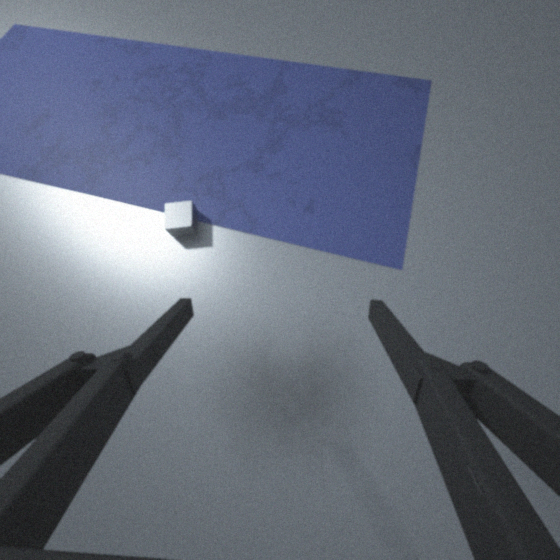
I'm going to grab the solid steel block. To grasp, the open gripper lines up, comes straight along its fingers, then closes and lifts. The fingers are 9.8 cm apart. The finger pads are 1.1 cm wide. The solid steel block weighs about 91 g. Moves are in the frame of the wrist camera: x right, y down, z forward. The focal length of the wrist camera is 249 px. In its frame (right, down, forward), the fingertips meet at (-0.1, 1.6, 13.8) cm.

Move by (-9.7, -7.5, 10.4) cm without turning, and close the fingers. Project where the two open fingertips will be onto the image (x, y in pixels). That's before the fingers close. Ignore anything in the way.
(131, 218) and (229, 217)

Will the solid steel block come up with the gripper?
Yes

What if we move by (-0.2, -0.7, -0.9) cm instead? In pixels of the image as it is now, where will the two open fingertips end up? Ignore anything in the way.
(183, 294) and (372, 296)

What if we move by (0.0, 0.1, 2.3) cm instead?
(205, 304) and (356, 306)

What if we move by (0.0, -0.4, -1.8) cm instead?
(179, 302) and (383, 305)

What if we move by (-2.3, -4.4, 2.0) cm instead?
(167, 236) and (320, 235)

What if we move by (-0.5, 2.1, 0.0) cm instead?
(184, 343) and (360, 346)

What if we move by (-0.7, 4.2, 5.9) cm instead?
(209, 350) and (332, 353)

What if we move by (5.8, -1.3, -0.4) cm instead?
(295, 283) and (481, 284)

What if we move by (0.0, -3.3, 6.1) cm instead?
(219, 258) and (341, 258)
